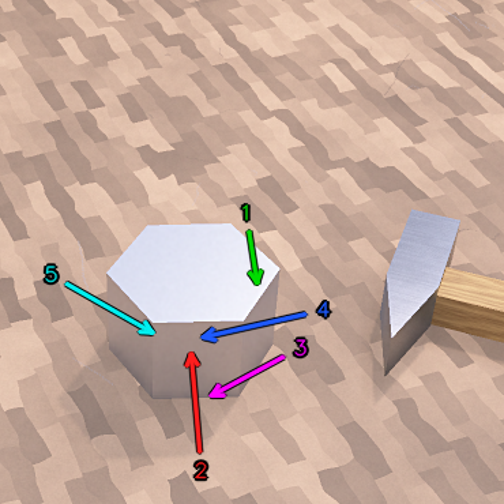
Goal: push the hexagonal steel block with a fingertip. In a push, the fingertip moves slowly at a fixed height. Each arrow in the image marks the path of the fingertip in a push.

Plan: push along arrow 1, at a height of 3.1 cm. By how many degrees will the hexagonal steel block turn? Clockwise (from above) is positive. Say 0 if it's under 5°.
16
